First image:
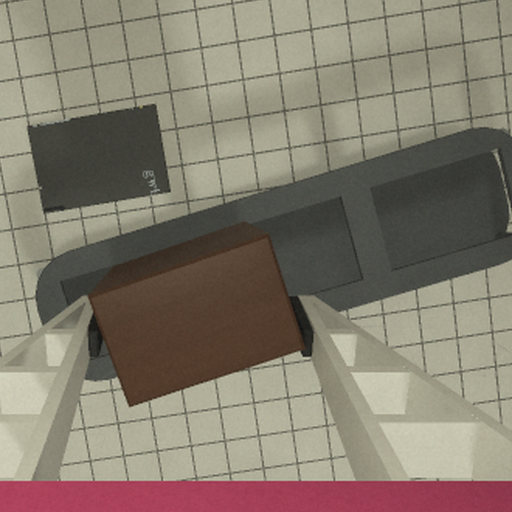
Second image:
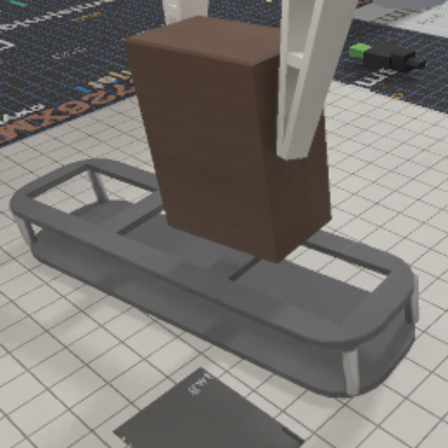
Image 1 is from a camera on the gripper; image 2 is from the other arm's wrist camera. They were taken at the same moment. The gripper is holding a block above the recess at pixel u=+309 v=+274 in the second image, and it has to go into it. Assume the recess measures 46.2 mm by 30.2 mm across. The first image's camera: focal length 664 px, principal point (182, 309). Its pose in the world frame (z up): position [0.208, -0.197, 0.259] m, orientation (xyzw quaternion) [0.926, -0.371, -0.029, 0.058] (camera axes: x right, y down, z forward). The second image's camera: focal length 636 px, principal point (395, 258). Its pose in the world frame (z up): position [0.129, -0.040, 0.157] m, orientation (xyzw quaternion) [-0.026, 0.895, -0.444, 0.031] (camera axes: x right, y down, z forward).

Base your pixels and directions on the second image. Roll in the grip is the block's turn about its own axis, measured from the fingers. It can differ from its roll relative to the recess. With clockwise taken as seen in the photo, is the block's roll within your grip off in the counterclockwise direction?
Yes
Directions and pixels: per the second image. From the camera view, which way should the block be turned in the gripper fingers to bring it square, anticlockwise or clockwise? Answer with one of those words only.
clockwise
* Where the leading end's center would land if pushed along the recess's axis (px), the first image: (192, 282)
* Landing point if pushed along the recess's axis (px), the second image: (257, 258)
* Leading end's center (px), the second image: (250, 224)
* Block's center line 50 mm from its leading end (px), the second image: (228, 78)
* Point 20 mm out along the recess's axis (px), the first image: (129, 310)
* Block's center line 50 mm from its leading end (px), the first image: (196, 313)
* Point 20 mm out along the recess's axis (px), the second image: (302, 225)
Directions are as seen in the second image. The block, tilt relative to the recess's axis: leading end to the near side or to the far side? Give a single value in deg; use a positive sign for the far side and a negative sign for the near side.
-2
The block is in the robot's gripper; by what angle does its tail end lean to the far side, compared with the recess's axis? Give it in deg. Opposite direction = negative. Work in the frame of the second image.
2
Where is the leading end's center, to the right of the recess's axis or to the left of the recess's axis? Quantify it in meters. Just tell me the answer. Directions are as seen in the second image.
Left, 0.0163 m
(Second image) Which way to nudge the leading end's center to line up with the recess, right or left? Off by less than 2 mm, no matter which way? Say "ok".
Right
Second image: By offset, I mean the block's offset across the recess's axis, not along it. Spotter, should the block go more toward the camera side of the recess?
Yes
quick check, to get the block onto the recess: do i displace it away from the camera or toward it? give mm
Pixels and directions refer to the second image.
toward the camera, 14.6 mm
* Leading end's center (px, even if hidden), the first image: (193, 285)
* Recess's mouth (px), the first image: (134, 303)
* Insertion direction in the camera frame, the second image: [0.03, 0.80, 0.60]
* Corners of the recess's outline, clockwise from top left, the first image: (59, 281), (185, 243), (209, 325), (85, 361)
